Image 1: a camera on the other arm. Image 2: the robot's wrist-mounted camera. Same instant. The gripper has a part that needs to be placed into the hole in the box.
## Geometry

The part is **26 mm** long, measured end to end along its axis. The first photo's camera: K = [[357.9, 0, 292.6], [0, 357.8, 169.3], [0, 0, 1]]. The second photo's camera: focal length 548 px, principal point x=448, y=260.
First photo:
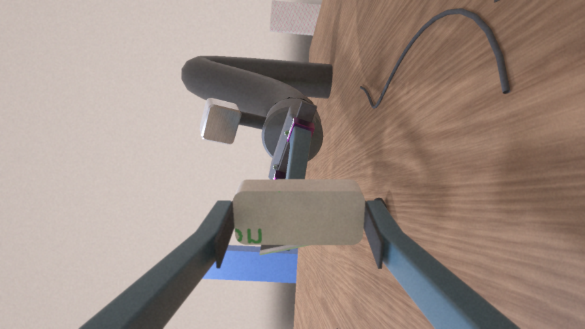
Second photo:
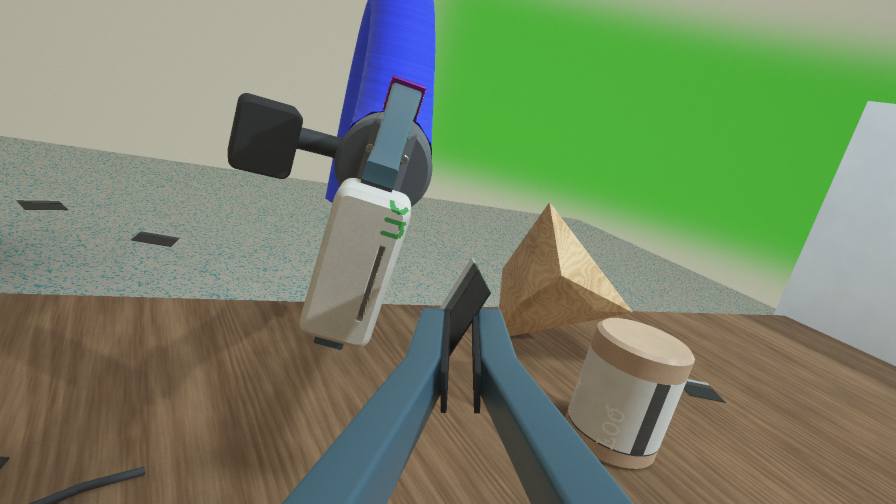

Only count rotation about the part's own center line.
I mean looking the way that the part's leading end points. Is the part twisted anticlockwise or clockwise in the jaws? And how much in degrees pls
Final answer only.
clockwise, 31°

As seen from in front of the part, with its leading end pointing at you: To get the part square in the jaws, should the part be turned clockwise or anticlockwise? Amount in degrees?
clockwise, 31°

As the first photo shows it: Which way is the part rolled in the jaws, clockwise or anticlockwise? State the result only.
anticlockwise

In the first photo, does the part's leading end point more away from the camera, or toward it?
toward

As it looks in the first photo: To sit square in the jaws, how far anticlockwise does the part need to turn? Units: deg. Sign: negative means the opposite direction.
-31
